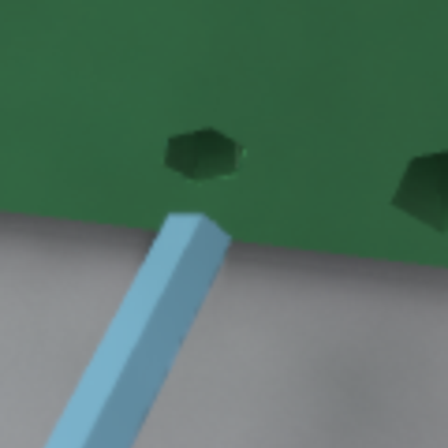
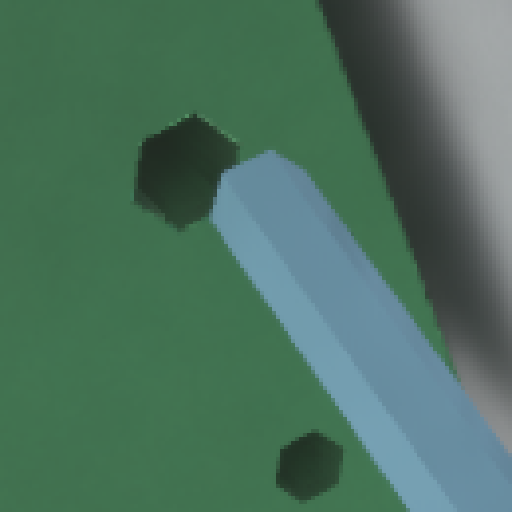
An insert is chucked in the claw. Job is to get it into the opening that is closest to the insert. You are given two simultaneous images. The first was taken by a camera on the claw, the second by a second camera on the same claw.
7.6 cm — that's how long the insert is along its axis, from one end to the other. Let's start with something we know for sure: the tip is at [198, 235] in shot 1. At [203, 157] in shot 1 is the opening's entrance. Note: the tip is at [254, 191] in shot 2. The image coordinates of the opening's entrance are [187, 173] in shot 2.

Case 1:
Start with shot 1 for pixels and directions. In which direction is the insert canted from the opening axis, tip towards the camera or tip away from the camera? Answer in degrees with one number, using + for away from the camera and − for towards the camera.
4
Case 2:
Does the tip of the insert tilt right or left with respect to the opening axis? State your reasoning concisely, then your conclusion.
Tip at [198, 235]
20 mm back along its center line: [123, 379]
If it were straight, that would be at [188, 400]
The difference has a component of 65.4 px left
At about 10.49 px/mm, that's 65.4 / 10.49 = 6.2 mm
Its rear end leans asin(6.2 / 20) = 18° that way, so its tip points right
Answer: right
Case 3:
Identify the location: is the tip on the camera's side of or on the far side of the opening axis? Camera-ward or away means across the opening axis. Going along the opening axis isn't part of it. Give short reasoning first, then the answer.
Shot 1: tip at [198, 235], opening at [203, 157]
Shot 2: tip at [254, 191], opening at [187, 173]
Let g be the gap along the axis, d the offset away from shot 1's camera, and s the offset to the right in shot 1
s ≈ 0.0 mm
In shot 1 it looks 8.1 mm out along the axis: 0.76 g + 0.65 d = 8.1
In shot 2 it looks -2.4 mm across the axis (down is positive): -0.97 d - 0.24 s = -2.4
Solving: g = 8.5 mm, d = 2.5 mm
Answer: far side
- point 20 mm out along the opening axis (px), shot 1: [193, 312]
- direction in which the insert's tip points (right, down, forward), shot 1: [0.46, -0.72, 0.52]
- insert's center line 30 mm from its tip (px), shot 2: [440, 454]
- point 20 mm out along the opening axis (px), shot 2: [281, 264]
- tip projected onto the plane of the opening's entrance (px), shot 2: [215, 154]
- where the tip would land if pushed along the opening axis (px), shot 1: [202, 172]
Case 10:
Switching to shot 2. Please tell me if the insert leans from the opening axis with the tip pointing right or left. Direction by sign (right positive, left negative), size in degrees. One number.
-5
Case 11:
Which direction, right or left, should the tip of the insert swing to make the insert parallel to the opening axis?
right
